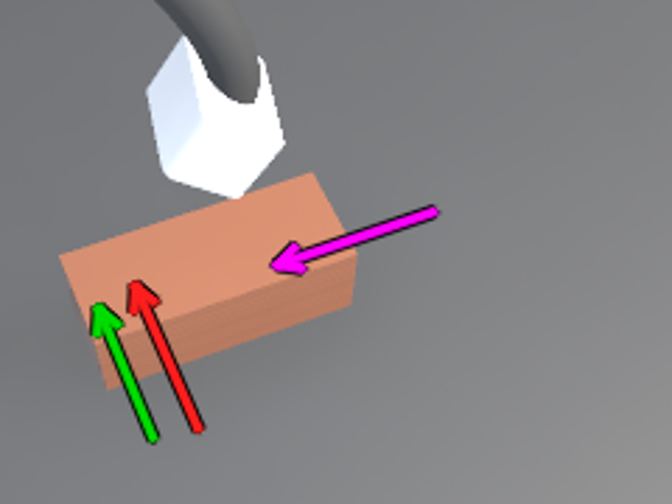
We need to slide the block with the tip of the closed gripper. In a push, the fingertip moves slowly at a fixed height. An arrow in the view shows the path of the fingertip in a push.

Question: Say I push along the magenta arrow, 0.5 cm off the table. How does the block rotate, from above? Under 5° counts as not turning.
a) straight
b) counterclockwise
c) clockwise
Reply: a
